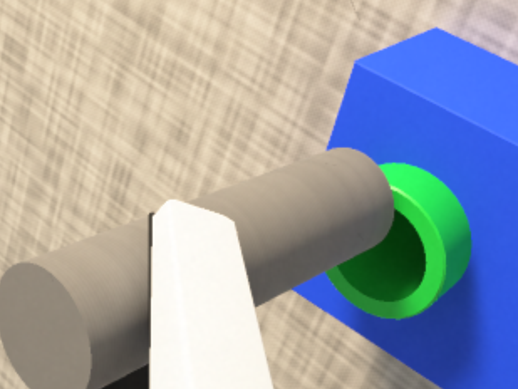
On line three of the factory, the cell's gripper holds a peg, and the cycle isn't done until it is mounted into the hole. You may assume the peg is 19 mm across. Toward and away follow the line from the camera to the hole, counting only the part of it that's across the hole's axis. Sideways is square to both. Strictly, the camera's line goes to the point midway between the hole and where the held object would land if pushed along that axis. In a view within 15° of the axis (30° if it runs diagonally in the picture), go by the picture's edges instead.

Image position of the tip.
[348, 199]

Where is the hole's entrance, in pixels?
[376, 251]

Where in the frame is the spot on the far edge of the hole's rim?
[341, 273]

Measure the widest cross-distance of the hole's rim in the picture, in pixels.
110 px

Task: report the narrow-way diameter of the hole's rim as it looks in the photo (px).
86 px

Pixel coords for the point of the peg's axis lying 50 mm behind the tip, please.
[150, 285]

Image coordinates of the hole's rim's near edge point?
[414, 227]

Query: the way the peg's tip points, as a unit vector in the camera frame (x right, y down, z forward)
[0.66, -0.20, 0.73]

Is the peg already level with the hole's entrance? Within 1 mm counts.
Yes

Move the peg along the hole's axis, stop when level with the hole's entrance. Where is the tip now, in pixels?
[351, 197]
